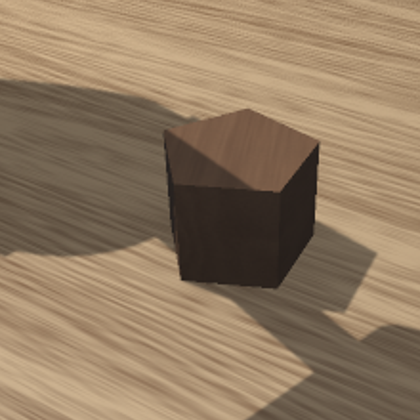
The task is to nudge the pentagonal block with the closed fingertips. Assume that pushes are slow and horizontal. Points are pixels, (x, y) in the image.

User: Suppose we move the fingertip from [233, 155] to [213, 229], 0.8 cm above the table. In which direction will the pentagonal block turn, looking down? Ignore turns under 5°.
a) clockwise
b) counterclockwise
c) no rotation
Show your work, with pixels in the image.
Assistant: In the image, it goes mostly down.
The center of mass is at [237, 198]. Projected to the push's height, it's at [237, 223].
The push's line passes left of the center of mass.
Pushing down, left of the center of mass, turns it counterclockwise.
Answer: b
